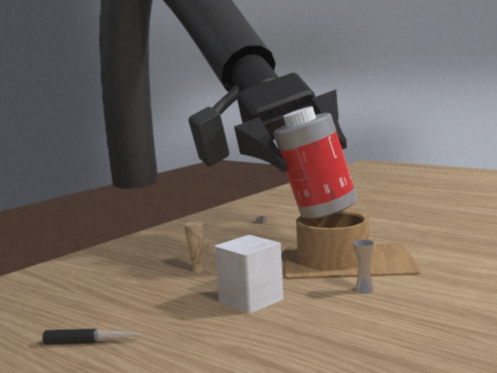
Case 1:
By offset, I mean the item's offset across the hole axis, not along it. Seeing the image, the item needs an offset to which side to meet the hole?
The right

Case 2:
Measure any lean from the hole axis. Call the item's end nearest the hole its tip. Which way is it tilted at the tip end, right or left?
right
